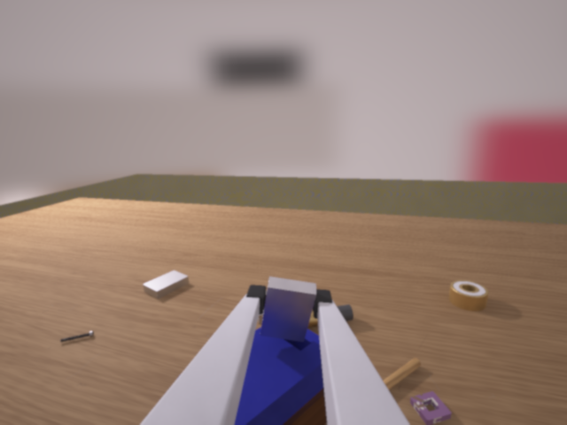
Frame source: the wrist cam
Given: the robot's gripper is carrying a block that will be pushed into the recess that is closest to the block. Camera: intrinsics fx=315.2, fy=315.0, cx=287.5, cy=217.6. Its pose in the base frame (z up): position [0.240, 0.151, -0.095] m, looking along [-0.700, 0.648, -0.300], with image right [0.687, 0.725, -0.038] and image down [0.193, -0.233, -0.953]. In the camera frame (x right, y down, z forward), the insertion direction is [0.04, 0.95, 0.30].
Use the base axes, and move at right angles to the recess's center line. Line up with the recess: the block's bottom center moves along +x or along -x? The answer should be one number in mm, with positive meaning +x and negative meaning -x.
0.4
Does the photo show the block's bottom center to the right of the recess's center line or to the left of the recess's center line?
Left
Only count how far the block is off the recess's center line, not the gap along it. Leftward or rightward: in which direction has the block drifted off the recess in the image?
Leftward
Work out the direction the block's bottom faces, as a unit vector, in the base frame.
[-0.28, 0.00, -0.96]
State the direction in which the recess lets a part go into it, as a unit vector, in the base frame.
[0.00, 0.00, -1.00]
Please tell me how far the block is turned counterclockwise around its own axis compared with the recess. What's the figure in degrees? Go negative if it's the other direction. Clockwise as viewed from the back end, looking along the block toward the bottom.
45
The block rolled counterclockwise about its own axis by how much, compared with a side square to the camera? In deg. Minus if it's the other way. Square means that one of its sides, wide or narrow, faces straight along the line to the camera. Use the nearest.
6
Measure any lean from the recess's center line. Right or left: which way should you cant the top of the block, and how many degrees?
Left, 11 degrees
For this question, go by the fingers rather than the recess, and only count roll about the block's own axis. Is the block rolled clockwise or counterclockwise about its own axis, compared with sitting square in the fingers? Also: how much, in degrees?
0 degrees
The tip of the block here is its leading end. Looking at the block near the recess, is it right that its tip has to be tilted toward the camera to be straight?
Yes
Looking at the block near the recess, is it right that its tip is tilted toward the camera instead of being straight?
No
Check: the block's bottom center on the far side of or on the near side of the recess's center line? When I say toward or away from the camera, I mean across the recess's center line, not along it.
Near side
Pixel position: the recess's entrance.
x=290, y=336
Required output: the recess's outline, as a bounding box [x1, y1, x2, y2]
[270, 323, 311, 350]
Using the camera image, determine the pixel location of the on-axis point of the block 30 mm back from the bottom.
x=289, y=297
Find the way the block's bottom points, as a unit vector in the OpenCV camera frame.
[-0.15, 0.86, 0.49]
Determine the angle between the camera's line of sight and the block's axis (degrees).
41 degrees
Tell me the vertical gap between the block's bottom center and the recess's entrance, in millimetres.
6.1 mm
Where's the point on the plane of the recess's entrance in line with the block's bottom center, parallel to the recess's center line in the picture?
x=282, y=340
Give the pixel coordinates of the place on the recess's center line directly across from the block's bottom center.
x=290, y=328
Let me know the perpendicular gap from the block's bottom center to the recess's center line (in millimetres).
6.4 mm
